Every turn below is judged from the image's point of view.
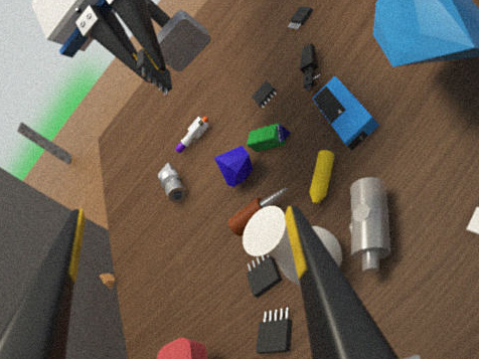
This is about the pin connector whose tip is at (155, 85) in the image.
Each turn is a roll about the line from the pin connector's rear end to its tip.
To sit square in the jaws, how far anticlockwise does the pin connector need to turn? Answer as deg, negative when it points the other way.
+6

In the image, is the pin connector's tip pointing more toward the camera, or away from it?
Toward
